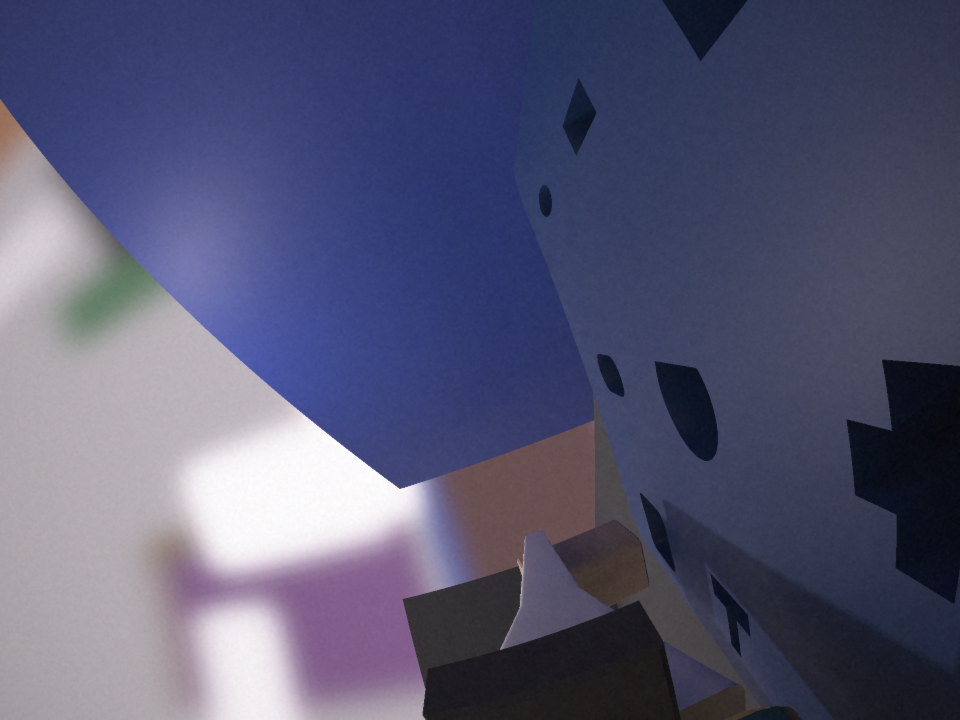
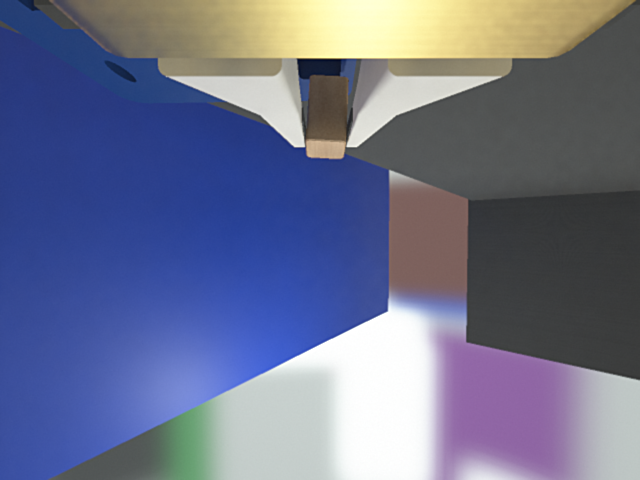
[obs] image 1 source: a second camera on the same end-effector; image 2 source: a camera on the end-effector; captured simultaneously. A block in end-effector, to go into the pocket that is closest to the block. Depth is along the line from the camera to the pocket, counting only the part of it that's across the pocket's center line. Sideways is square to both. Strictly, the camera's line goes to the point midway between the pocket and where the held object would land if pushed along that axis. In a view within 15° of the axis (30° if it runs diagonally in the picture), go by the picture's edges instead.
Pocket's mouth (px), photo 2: (319, 68)
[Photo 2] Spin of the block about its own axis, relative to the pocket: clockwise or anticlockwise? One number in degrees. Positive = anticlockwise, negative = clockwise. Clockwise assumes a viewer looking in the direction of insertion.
-1.9
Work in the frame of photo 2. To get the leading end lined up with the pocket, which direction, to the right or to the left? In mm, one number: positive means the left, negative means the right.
+4.1
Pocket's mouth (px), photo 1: (657, 531)
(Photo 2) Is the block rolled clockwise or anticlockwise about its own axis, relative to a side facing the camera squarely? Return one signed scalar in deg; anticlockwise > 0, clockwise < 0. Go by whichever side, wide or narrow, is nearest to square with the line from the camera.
+0.1
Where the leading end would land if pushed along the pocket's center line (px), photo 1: (658, 541)
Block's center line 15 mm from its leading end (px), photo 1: (580, 575)
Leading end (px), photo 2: (328, 88)
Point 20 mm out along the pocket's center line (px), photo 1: (585, 560)
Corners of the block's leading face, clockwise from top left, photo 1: (614, 518), (640, 539), (650, 587), (625, 563)
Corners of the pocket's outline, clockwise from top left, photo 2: (294, 55), (341, 54), (340, 79), (299, 79)
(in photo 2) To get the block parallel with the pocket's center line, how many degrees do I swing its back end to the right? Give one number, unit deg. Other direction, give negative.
+3.1
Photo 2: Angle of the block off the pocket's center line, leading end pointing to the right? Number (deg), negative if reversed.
+3.1
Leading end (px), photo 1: (632, 552)
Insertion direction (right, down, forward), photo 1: [0.94, -0.35, -0.04]
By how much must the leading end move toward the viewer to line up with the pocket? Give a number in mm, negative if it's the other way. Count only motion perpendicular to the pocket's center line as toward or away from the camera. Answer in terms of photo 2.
+1.8
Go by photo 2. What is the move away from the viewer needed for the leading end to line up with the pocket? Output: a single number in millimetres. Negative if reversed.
-1.8
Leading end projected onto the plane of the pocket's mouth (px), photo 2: (328, 70)
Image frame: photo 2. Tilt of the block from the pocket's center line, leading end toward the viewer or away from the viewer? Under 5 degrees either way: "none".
Away
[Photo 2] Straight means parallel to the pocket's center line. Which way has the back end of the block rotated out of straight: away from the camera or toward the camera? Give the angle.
Toward the camera, 10.2°
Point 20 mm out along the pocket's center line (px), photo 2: (319, 115)
